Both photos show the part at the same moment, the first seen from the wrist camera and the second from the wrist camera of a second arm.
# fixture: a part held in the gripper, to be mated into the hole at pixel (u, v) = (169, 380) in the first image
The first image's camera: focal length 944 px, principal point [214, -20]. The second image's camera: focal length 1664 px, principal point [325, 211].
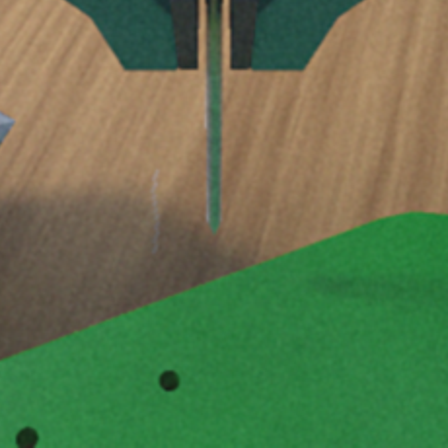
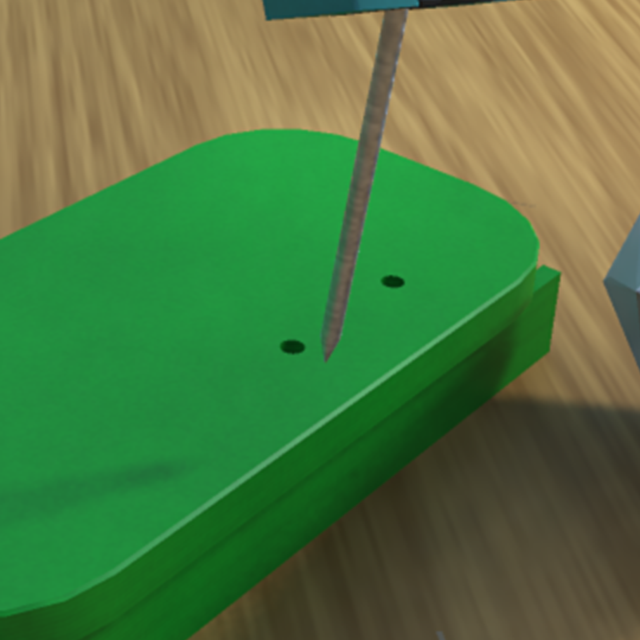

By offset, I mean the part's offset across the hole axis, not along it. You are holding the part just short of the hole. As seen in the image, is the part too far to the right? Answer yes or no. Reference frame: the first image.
Yes
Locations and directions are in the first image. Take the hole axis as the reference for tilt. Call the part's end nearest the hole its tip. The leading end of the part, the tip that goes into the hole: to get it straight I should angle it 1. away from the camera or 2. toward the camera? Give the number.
1
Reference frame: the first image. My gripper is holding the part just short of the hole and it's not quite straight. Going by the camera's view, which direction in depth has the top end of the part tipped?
Away from the camera
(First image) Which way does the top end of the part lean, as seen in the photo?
Left
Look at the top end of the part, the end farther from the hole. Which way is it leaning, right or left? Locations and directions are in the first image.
Left
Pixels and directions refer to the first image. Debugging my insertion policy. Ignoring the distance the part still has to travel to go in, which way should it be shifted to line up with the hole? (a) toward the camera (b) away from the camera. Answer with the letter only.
a
